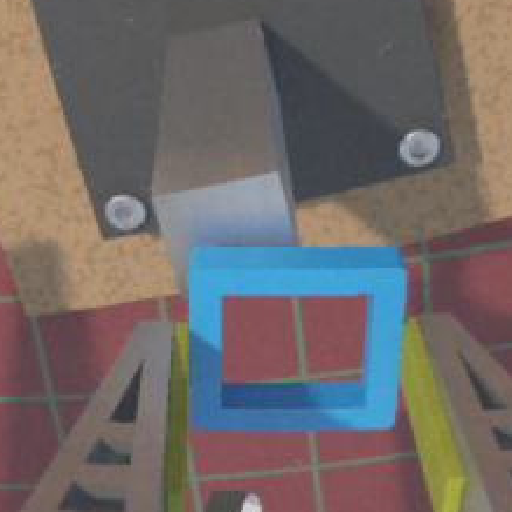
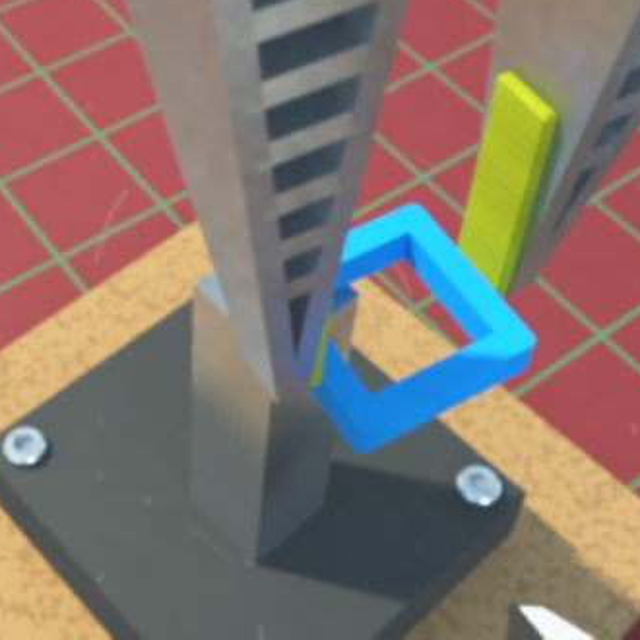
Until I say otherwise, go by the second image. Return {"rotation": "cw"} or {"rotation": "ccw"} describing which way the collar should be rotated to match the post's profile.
{"rotation": "ccw"}
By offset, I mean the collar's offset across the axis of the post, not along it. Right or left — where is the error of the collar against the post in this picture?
Right
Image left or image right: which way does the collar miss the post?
Image right
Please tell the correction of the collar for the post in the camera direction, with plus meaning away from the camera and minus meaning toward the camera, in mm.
+4.8 mm
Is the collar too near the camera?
Yes
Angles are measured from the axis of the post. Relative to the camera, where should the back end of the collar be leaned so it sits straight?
Away from the camera
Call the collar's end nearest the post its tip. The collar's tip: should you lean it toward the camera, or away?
toward
